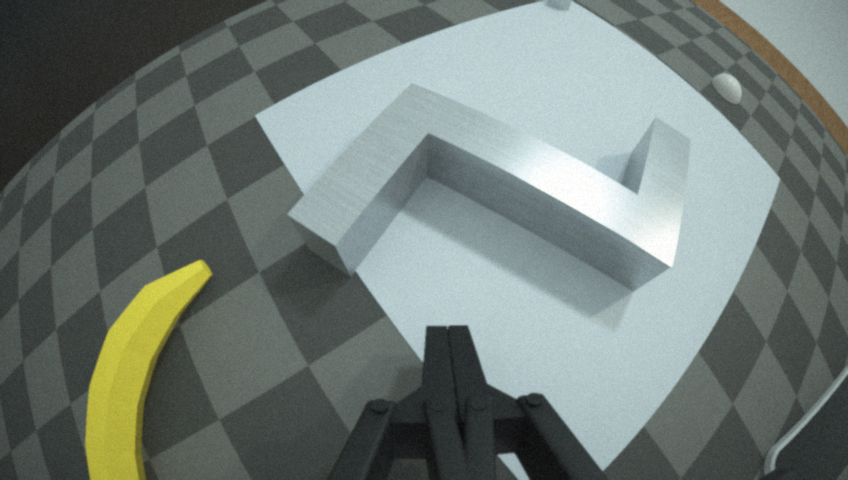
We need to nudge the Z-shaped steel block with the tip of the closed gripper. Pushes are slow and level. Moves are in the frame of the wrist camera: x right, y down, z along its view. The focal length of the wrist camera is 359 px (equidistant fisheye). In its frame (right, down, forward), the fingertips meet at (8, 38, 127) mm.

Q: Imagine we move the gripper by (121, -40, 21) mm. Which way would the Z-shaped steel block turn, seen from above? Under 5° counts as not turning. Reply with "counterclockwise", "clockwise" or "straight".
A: counterclockwise

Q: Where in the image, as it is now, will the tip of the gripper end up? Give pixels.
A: (682, 236)

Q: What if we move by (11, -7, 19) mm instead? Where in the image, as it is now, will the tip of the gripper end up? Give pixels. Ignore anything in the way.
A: (469, 314)
